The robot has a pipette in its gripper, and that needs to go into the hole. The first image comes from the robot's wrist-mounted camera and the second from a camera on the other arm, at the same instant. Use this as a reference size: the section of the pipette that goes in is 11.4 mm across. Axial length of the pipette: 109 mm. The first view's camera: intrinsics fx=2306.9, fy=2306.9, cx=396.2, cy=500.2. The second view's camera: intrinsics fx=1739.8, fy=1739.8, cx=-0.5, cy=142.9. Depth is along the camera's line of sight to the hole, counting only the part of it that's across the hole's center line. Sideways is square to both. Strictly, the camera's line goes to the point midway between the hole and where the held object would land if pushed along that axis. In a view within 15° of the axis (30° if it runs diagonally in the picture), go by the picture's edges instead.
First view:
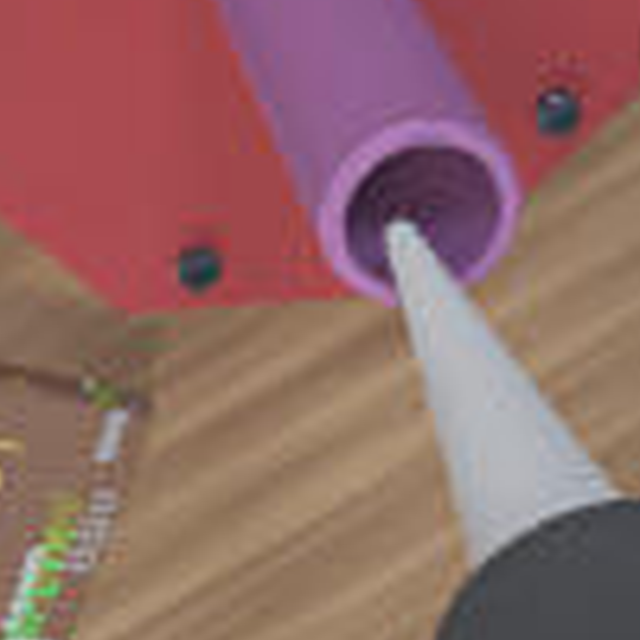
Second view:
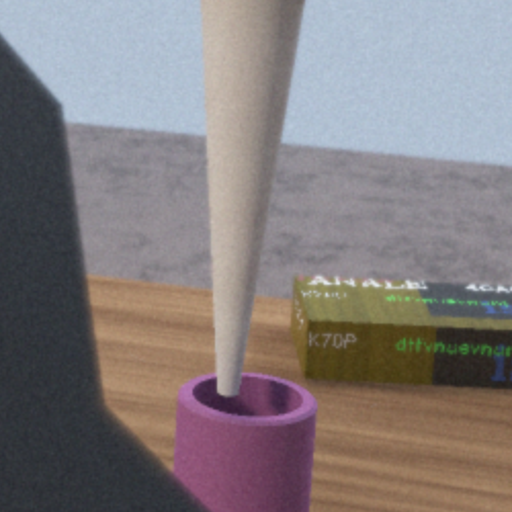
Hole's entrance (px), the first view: (423, 217)
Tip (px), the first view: (399, 235)
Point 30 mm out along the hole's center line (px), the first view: (542, 446)
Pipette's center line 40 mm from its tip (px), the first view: (562, 563)
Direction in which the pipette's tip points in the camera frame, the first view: [-0.23, -0.57, 0.79]
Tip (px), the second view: (227, 392)
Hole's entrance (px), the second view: (247, 395)
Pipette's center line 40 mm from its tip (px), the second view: (251, 25)
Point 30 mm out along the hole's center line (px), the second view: (265, 123)
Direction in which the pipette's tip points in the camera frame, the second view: [-0.03, 0.97, 0.23]
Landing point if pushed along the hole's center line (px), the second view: (227, 393)
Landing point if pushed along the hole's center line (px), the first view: (399, 234)

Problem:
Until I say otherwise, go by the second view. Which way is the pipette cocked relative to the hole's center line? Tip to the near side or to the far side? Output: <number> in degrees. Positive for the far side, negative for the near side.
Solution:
0
